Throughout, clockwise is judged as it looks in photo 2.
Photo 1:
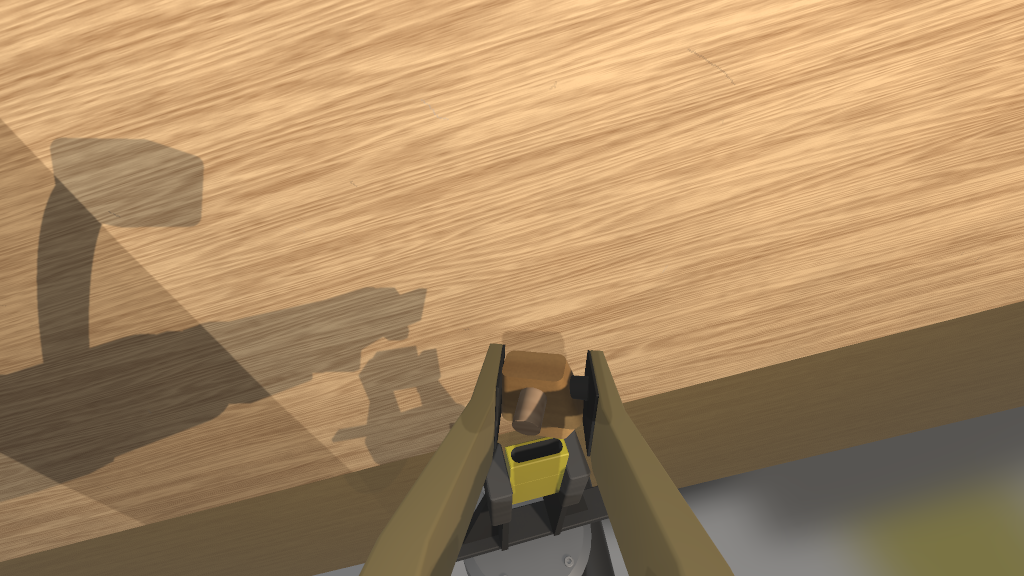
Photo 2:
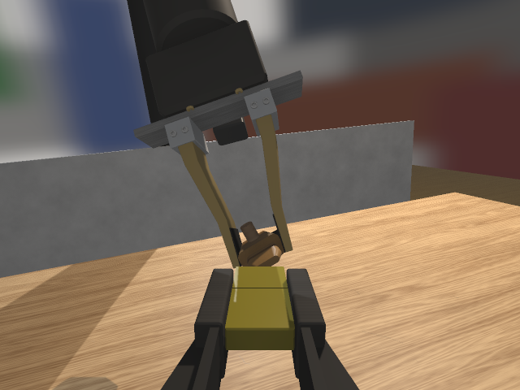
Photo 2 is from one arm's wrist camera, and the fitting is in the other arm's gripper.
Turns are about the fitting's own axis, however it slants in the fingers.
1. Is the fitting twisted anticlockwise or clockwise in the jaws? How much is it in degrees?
anticlockwise, 10.0 deg
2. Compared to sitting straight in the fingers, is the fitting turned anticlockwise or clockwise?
anticlockwise
